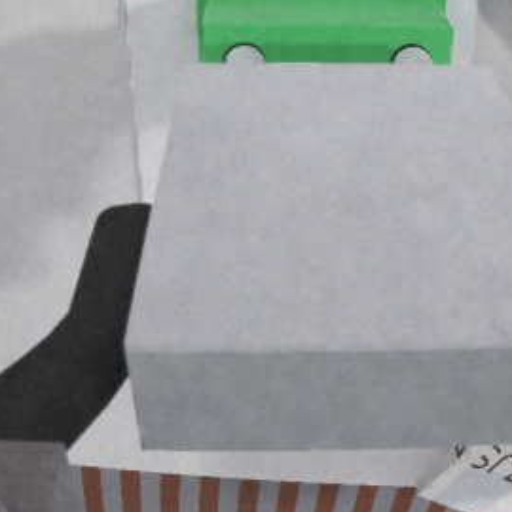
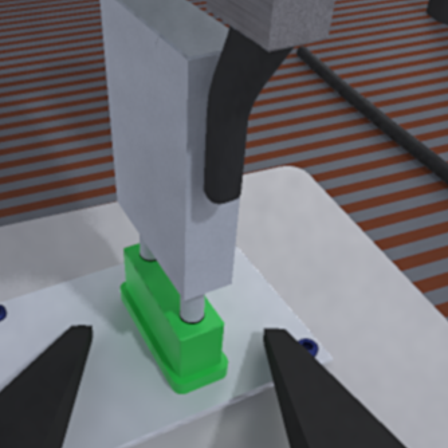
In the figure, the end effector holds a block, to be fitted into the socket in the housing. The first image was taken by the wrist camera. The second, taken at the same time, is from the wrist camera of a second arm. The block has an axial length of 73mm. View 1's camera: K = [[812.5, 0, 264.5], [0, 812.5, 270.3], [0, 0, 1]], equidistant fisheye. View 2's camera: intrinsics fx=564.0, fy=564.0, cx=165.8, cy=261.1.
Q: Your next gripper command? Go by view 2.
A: It's lined up and straight, so push it straight in.
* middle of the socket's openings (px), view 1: (328, 62)
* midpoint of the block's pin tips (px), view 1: (328, 62)
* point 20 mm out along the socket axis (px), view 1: (338, 116)
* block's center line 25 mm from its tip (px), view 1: (342, 133)
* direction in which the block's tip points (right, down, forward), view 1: [0.00, -0.60, 0.80]
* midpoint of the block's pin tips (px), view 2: (170, 282)
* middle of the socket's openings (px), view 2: (170, 282)
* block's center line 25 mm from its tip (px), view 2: (169, 211)
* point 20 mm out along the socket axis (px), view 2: (169, 227)
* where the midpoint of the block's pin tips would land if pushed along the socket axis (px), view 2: (170, 283)
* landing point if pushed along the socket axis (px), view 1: (328, 62)
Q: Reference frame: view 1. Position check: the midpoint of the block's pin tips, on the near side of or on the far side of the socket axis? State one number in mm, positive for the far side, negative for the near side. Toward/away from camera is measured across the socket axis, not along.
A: 0
